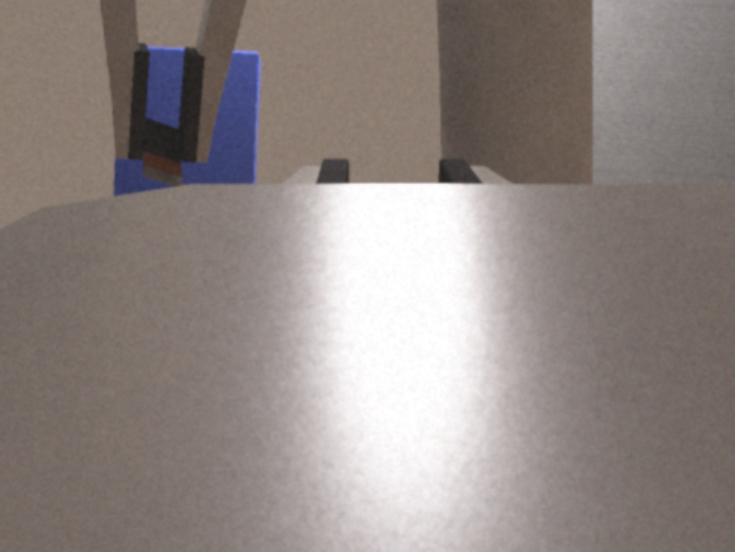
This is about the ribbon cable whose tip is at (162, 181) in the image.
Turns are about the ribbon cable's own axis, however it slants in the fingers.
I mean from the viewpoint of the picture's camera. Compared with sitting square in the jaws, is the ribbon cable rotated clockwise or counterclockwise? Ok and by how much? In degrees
24° clockwise

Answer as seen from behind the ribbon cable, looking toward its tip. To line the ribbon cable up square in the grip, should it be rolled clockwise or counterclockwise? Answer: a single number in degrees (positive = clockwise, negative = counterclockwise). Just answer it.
24

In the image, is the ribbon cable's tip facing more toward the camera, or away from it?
Toward

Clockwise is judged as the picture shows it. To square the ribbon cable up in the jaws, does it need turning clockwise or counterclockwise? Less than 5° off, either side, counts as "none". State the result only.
Counterclockwise
